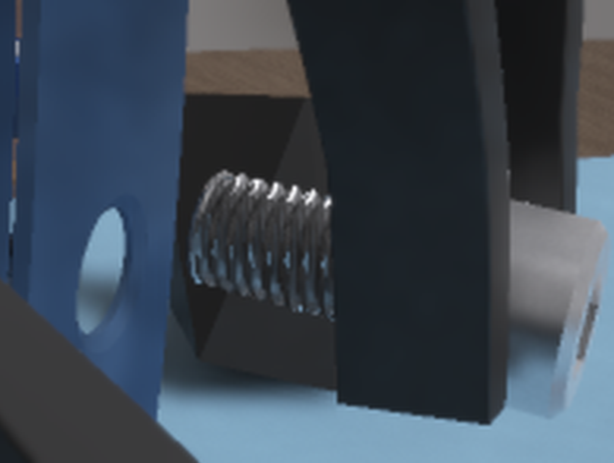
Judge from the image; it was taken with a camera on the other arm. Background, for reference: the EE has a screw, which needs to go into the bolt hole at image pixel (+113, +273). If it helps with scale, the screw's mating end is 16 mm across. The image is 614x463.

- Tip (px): (210, 226)
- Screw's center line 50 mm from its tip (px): (564, 317)
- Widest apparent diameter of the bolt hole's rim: 132 px
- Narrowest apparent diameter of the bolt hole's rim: 50 px
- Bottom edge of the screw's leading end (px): (196, 279)
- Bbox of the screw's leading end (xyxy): [187, 174, 231, 278]
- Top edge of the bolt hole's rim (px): (127, 209)
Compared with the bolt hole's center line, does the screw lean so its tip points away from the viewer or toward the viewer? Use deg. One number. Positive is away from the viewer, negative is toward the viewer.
+2
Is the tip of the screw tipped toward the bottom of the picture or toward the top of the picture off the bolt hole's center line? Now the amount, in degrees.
Up, 3°
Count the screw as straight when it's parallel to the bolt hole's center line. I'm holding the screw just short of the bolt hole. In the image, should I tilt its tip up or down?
Down
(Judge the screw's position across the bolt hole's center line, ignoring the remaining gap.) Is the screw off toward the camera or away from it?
away
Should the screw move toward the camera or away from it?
toward
